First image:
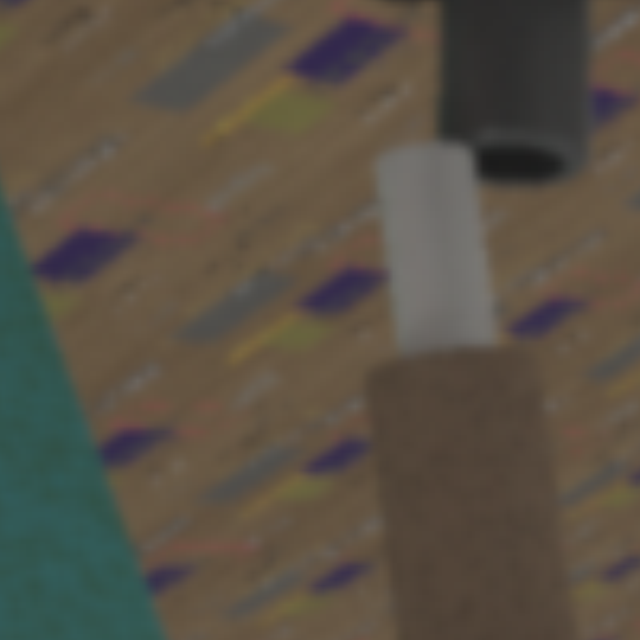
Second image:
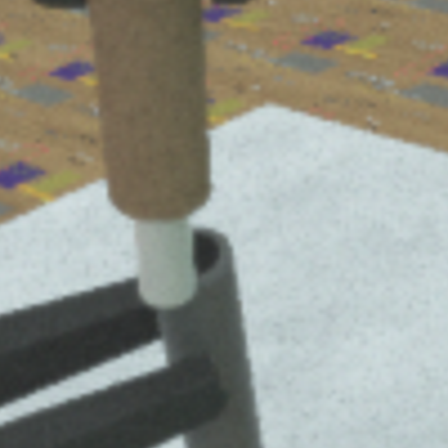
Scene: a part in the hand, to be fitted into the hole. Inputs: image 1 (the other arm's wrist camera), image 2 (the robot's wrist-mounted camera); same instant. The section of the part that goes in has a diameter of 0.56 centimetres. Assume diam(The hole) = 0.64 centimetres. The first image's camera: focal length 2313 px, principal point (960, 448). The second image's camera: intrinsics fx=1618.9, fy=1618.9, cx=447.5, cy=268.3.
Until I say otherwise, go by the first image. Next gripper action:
Swing the part's rear end 8° left and 4° closer to the camera, pivoting on its tip. Shift the part 0.5 cm right and 0.2 cm farther from the camera. Then guide it straight in.
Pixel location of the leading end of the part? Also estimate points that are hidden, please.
(423, 156)
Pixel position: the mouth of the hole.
(513, 164)
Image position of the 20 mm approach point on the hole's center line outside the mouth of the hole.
(511, 486)
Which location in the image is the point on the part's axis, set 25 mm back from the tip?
(479, 574)
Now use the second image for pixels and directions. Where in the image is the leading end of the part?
(167, 290)
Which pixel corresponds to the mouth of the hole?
(189, 254)
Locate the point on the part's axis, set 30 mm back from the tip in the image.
(148, 37)
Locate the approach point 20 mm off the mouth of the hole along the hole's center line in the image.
(163, 112)
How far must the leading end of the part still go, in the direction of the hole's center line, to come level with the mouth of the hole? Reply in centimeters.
0.1 cm
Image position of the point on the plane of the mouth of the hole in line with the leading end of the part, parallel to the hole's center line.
(168, 294)
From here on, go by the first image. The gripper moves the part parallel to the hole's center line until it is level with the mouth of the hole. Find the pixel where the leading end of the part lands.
(423, 147)
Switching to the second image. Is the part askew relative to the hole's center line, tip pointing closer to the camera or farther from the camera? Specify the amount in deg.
Closer, 7°
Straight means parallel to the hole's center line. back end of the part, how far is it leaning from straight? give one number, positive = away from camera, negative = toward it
+7°
